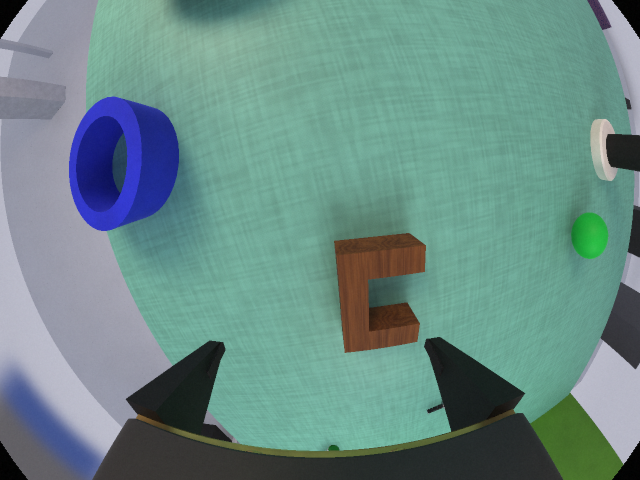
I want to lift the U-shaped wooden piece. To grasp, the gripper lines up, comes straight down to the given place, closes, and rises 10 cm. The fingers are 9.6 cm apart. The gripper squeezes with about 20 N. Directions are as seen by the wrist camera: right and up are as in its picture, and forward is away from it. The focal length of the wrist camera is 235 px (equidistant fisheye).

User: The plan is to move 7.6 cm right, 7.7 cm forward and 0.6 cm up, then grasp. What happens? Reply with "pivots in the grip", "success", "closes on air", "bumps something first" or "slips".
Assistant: bumps something first

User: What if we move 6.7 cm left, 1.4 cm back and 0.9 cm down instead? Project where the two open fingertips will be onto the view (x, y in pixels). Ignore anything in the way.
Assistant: [115, 347] and [278, 380]

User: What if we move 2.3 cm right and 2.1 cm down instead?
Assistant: [274, 386] and [456, 371]

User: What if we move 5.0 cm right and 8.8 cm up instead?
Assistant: [330, 155] and [503, 168]

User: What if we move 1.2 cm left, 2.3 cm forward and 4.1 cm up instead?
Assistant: [216, 257] and [392, 255]
